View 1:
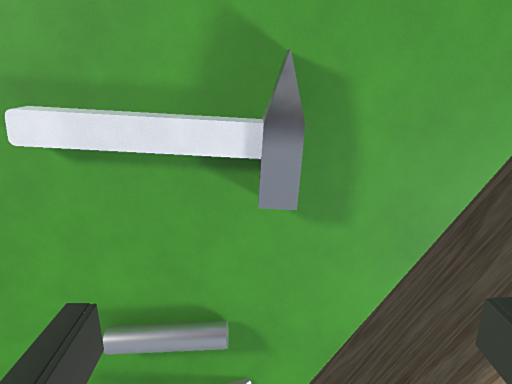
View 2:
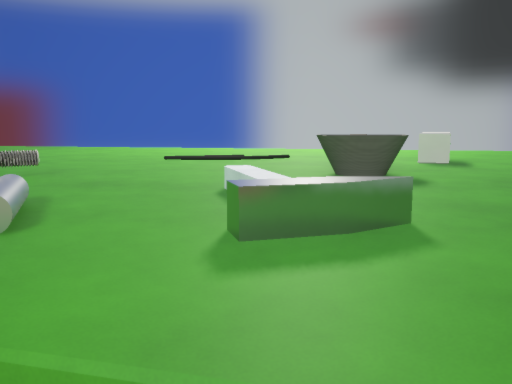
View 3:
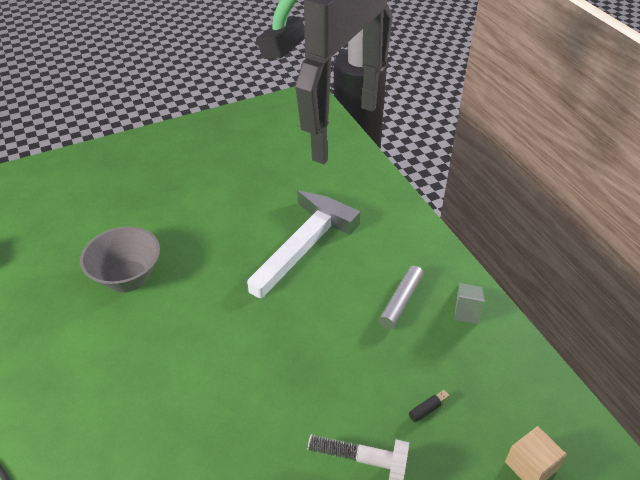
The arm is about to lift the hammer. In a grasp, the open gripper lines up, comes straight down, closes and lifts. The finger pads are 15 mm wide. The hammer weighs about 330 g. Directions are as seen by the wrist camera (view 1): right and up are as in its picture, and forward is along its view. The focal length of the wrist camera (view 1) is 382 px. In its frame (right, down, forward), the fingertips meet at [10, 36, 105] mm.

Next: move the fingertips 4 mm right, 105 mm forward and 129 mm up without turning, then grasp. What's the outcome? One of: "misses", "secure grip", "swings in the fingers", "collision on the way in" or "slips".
misses

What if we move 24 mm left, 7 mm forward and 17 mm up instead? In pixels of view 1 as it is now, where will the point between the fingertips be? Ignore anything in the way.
[208, 256]

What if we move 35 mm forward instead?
[282, 291]

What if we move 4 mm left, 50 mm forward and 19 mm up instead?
[268, 234]

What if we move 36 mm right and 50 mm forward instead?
[367, 281]

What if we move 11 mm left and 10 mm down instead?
[249, 360]

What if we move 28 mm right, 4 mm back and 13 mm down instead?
[399, 377]

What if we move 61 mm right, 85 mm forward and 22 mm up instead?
[398, 220]
